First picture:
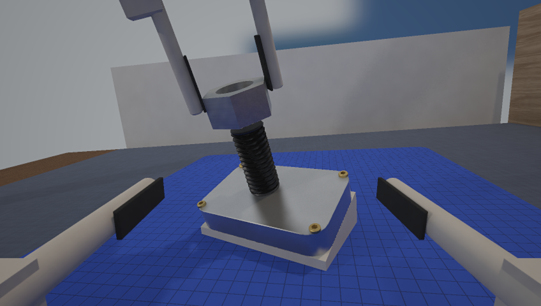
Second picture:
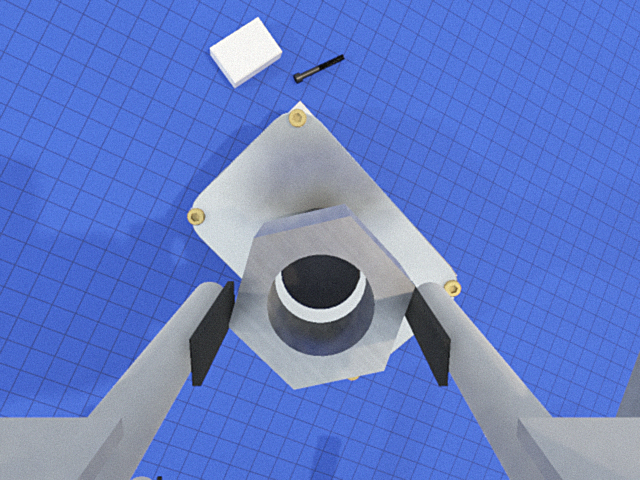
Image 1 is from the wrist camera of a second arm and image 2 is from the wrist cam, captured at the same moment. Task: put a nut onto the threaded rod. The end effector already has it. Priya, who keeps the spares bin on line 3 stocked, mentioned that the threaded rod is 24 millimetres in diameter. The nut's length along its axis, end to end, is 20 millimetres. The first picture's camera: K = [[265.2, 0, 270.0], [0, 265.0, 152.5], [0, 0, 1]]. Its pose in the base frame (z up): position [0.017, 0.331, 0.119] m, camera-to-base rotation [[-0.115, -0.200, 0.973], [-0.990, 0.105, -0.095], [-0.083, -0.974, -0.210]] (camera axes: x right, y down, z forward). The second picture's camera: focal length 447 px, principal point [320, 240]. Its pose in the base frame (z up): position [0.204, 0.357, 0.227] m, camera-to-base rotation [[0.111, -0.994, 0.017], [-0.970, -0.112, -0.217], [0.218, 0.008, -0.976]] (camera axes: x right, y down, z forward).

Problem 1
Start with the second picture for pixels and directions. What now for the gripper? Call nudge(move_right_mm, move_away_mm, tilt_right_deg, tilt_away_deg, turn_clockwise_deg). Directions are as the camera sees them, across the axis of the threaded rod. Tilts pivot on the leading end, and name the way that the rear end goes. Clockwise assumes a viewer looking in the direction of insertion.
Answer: nudge(0.0, -0.1, 0, 0, 0)
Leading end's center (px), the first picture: [243, 116]
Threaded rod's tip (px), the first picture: [246, 125]
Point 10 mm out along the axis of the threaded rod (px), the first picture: [242, 111]
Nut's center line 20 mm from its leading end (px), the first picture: [234, 87]
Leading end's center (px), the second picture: [320, 280]
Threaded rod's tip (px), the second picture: [320, 273]
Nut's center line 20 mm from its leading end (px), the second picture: [320, 306]
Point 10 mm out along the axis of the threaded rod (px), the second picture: [320, 283]
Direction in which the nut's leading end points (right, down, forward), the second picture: [0.00, -0.21, 0.98]
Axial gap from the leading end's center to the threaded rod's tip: 6.5 mm
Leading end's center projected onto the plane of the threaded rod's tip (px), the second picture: [320, 273]
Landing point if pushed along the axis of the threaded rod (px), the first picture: [246, 125]
